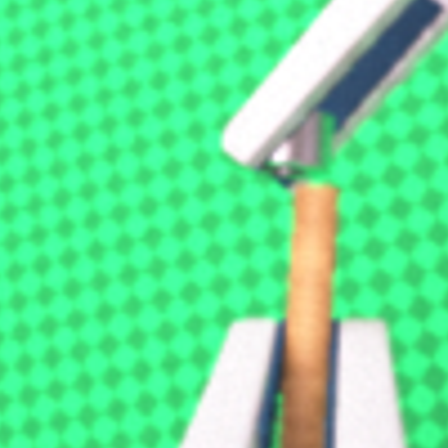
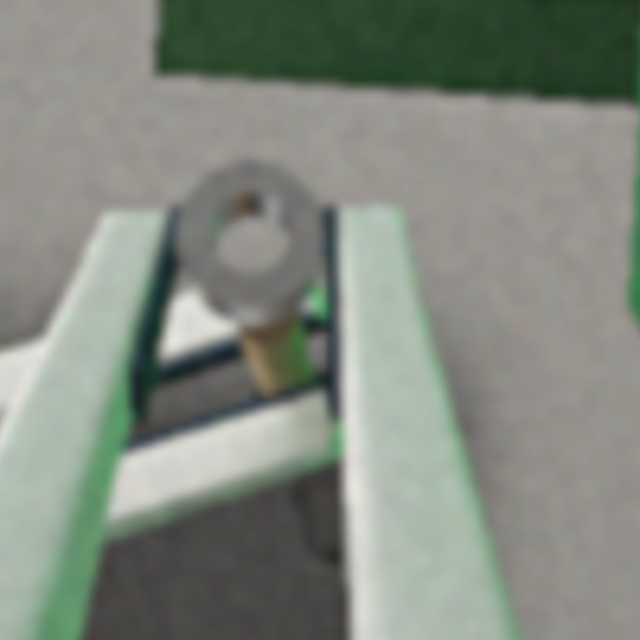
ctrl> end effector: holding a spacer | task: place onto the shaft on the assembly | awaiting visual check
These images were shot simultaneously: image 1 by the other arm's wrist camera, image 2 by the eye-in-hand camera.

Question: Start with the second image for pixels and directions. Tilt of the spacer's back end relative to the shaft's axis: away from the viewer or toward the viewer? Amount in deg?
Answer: toward, 2 deg

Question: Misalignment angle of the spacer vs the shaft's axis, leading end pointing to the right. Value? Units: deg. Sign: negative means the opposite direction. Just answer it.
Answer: -2

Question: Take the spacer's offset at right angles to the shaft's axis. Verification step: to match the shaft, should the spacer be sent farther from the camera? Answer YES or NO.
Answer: NO

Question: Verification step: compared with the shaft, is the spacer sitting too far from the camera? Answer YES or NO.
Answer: YES
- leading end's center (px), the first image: [280, 170]
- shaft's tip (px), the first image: [317, 188]
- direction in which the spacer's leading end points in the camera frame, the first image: [-0.08, 0.98, -0.20]
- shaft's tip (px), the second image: [266, 314]
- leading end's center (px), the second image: [253, 255]
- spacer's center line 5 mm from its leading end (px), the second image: [251, 240]
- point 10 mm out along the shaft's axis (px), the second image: [257, 285]
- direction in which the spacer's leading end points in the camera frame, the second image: [0.01, 0.47, 0.88]
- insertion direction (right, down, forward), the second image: [0.05, 0.48, 0.87]
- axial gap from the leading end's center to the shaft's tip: 2.3 mm
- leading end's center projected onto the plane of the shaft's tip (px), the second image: [255, 262]
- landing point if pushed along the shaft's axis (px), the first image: [279, 186]
